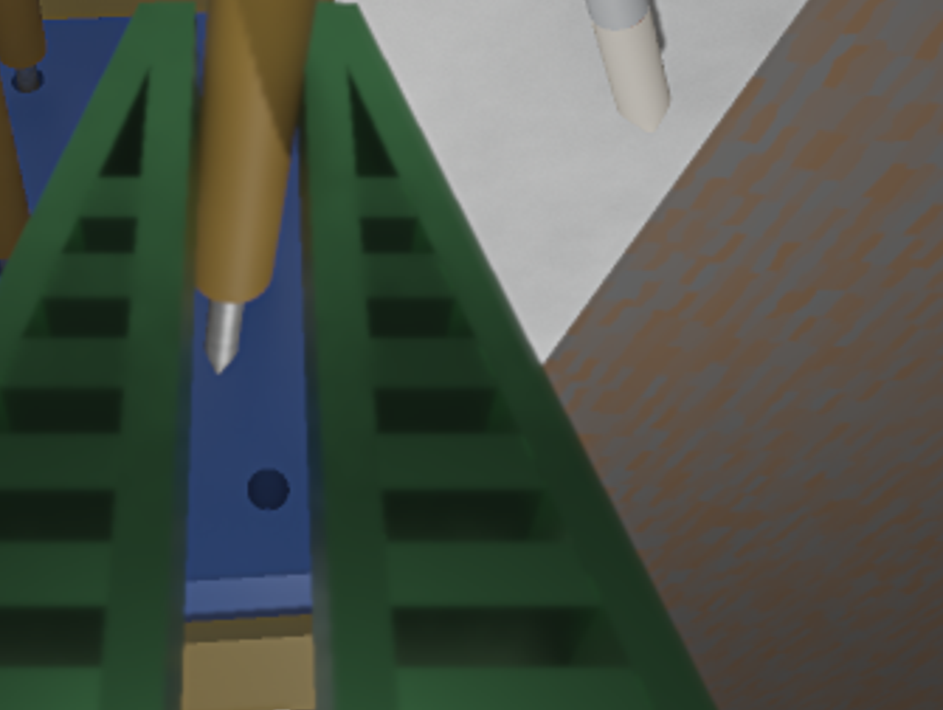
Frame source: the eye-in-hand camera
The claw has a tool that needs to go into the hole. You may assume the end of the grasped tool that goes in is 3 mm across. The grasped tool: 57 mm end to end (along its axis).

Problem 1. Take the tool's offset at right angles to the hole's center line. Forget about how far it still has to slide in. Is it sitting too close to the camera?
Yes
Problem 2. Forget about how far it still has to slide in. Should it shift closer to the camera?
No
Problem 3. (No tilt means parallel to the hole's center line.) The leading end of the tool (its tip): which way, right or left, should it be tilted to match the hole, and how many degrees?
Right, 4°
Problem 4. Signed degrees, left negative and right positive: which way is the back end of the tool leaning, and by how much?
+4°
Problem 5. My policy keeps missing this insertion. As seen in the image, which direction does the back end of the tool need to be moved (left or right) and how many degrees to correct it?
Left, 4 degrees
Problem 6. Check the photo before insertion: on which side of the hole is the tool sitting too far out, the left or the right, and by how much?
The left, 5 mm
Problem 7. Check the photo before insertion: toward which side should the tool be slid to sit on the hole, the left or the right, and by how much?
The right, 5 mm
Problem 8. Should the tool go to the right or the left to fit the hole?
It should go to the right.
